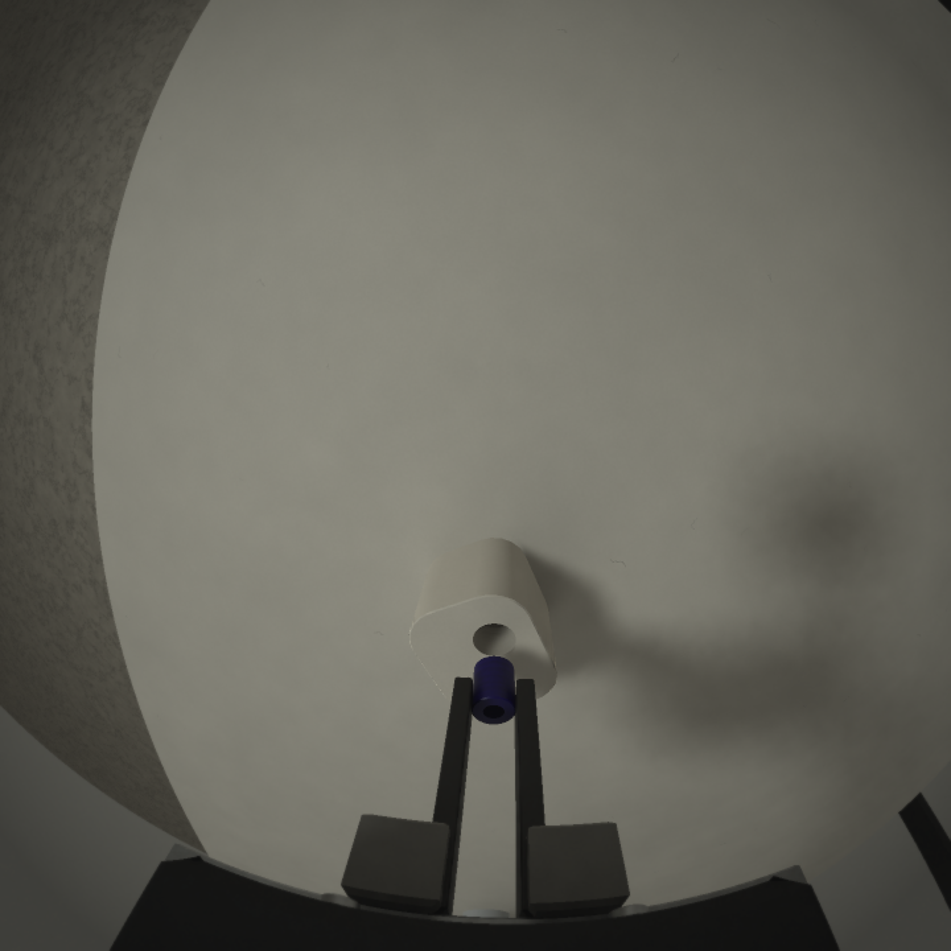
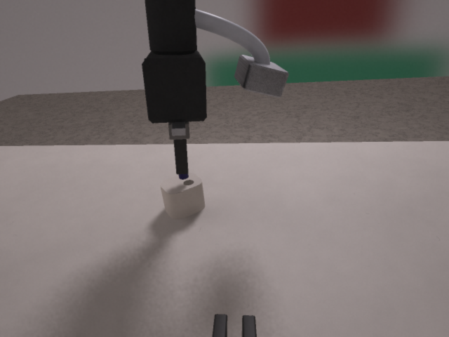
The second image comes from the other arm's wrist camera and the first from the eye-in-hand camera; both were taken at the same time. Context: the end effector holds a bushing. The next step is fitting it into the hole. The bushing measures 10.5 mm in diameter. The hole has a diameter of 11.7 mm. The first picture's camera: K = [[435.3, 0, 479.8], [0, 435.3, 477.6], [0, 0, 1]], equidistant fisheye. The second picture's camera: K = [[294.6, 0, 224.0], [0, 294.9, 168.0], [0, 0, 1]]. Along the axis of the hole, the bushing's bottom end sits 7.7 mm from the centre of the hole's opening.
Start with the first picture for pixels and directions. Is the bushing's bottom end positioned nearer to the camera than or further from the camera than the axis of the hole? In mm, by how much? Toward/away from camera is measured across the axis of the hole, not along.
further, 4 mm

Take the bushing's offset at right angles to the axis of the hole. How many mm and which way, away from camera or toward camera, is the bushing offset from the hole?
4 mm away from the camera.

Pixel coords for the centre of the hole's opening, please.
[494, 640]

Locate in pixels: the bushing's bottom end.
[494, 670]

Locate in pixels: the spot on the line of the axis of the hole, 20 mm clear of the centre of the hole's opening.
[492, 693]

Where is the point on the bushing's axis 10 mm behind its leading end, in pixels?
[493, 698]

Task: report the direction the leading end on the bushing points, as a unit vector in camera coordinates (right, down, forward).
[0.03, -0.32, 0.95]

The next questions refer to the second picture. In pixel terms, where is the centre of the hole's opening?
[188, 182]

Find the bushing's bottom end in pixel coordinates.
[183, 177]

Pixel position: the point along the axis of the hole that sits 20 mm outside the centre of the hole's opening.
[186, 166]

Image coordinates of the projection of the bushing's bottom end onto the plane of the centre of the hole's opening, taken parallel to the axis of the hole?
[184, 183]

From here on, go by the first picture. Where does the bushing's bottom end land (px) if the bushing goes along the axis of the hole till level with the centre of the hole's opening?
[494, 651]
